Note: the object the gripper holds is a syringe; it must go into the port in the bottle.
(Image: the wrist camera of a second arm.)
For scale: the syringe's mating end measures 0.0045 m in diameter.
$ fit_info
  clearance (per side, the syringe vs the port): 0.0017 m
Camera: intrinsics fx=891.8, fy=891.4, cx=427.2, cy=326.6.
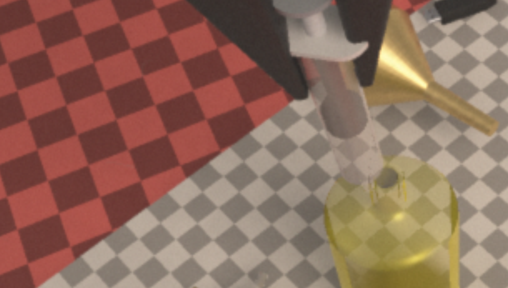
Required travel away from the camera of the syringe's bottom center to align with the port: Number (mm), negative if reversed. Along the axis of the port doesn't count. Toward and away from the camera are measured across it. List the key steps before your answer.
Bottom at [368, 187], port at [386, 177]
Gap along the axis ≈ 0.5 mm
Pushed straight in, it lands at [368, 188]
Its miss has a component of 7.8 px closer to the camera
Scale that way ≈ 2.59 px/mm
Offset = 7.8 / 2.59 = 3.0 mm
Answer: 3.0

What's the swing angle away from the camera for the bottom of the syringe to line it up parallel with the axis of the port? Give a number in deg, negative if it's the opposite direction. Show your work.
If it were straight, the syringe would be seen about 34° from end-on
It's seen about 31° from end-on
Its top leans 34 - 31 = 3° closer to the camera, so its bottom points farther from the camera
Answer: -3

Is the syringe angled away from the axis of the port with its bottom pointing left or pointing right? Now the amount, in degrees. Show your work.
Bottom at [368, 187]
50 mm back along its center line: [337, 94]
If it were straight, that would be at [350, 84]
The difference has a component of 14.4 px left
At about 3.7 px/mm, that's 14.4 / 3.7 = 3.9 mm
Its top leans asin(3.9 / 50) = 4° that way, so its bottom points right
Answer: right, 4°

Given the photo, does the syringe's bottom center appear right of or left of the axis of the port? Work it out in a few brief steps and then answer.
Bottom at [368, 187], port at [386, 177]
Gap along the axis ≈ 0.5 mm
Pushed straight in, it lands at [368, 188]
Its miss has a component of 18.6 px left
Scale that way ≈ 3.09 px/mm
Offset = 18.6 / 3.09 = 6.0 mm
Answer: left

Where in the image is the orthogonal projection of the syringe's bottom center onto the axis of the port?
[385, 176]
